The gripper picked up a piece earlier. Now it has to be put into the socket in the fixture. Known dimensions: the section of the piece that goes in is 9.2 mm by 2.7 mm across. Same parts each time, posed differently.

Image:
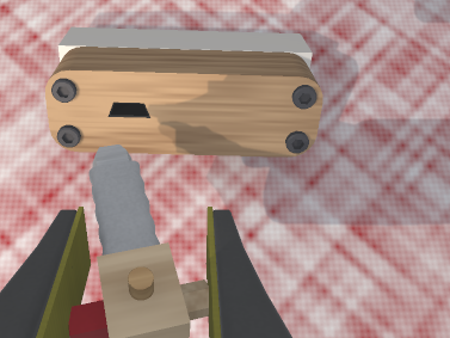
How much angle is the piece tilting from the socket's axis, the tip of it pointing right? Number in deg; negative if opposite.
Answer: -18
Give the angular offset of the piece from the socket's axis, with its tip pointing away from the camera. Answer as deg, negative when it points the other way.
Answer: -11
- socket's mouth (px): [129, 110]
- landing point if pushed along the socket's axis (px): [120, 108]
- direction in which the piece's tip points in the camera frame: [-0.25, -0.70, 0.67]

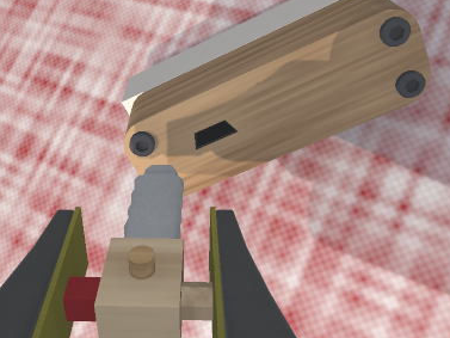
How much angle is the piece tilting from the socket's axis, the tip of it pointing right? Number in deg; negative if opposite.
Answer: 2
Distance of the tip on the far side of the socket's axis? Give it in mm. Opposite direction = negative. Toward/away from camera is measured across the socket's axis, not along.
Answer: 6.2
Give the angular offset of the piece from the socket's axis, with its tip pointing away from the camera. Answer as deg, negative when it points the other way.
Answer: -1
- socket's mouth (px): [213, 133]
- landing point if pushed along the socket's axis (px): [162, 154]
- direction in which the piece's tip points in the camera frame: [0.03, -0.52, 0.86]

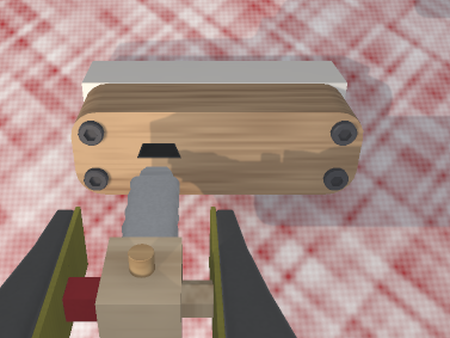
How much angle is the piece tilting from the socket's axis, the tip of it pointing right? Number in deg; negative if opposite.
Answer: 0
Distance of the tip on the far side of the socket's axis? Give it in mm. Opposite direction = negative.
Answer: 0.0
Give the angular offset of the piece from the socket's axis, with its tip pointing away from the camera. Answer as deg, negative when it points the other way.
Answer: 0
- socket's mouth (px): [158, 151]
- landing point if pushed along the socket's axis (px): [158, 151]
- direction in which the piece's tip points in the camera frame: [0.00, -0.50, 0.86]

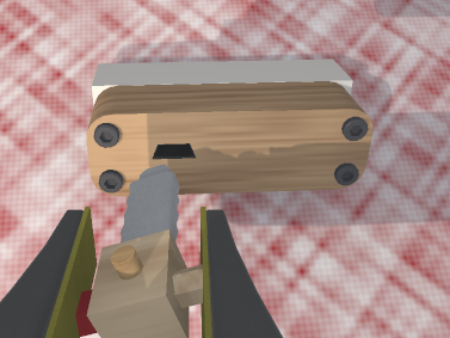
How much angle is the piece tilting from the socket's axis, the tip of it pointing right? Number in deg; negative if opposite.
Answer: 3
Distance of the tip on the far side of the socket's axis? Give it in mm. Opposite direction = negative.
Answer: -0.5
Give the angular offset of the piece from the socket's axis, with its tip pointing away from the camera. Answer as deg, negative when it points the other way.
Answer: 0
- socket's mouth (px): [173, 151]
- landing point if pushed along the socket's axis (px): [156, 150]
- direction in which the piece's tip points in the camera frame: [0.00, -0.50, 0.86]

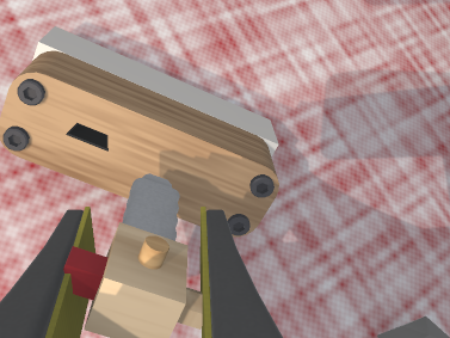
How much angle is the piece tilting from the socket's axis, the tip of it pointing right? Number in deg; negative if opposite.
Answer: 2
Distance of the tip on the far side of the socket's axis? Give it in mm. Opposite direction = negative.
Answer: 1.9
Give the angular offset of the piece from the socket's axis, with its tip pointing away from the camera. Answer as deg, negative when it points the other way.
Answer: 3
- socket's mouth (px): [89, 136]
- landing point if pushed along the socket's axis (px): [159, 161]
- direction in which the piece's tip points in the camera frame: [0.02, -0.40, 0.91]

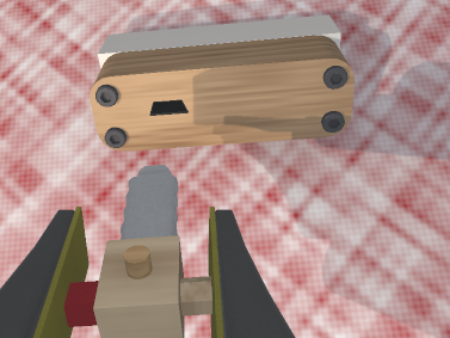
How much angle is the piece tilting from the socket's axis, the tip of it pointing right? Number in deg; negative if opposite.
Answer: -3
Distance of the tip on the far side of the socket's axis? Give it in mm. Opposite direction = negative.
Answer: 2.5
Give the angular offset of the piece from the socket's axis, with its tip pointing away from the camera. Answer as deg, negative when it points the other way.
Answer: 2
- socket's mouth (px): [168, 107]
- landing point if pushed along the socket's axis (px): [164, 114]
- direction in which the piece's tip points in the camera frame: [-0.01, -0.51, 0.86]

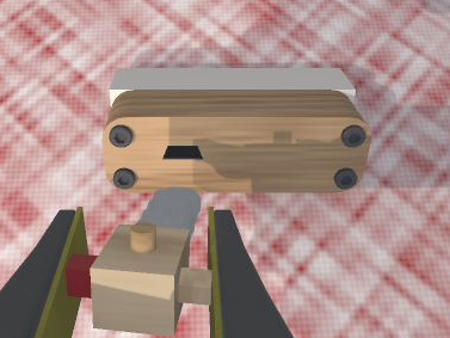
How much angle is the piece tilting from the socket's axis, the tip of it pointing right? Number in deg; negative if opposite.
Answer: 9
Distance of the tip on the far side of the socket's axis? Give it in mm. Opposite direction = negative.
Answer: -0.3
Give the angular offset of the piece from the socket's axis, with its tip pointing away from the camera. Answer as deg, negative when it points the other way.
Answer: 12
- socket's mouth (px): [182, 152]
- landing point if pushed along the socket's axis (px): [183, 151]
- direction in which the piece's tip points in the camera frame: [0.15, -0.30, 0.94]

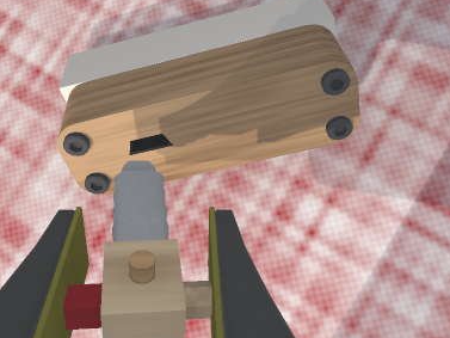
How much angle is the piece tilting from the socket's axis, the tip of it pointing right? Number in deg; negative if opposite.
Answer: -3
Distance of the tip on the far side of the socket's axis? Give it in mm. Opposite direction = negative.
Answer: 0.9
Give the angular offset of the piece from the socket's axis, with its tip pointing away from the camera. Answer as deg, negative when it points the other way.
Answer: 6
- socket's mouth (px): [148, 144]
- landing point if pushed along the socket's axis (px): [139, 146]
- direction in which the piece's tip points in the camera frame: [-0.10, -0.56, 0.82]
